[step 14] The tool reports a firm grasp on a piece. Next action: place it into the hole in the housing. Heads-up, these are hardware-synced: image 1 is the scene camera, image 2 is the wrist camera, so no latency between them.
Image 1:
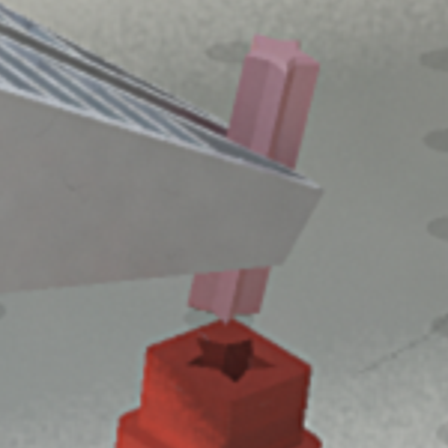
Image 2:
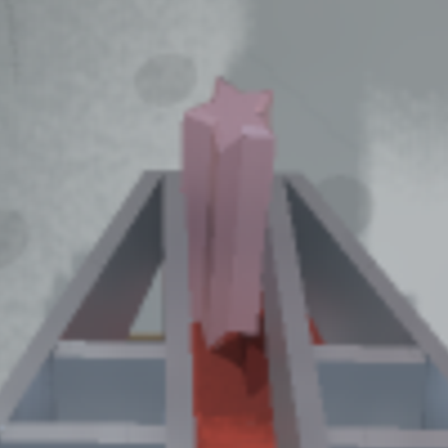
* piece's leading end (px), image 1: (220, 307)
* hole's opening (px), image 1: (229, 358)
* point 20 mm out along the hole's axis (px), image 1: (250, 182)
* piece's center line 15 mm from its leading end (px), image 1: (251, 179)
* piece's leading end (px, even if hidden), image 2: (219, 313)
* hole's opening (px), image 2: (264, 350)
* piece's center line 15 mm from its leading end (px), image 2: (226, 218)
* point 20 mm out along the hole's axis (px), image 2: (256, 235)
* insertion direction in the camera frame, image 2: [0.09, 0.69, 0.72]
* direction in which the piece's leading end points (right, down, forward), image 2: [0.00, 0.72, 0.69]
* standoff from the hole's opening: 3.5 mm
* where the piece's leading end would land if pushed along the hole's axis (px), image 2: (221, 331)
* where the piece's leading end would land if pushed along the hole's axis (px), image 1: (217, 336)
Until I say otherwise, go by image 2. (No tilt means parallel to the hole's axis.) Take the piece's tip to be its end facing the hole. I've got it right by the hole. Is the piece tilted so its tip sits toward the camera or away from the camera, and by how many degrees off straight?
Tip toward the camera, 3°
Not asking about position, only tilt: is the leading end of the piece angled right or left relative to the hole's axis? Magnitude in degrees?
5° left
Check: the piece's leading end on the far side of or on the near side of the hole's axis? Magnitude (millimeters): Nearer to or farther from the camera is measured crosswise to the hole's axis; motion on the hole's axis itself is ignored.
2.1 mm to the far side
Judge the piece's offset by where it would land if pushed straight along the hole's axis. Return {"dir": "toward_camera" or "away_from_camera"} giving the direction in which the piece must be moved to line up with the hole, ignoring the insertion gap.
{"dir": "toward_camera"}
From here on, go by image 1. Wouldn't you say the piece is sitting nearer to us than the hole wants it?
No
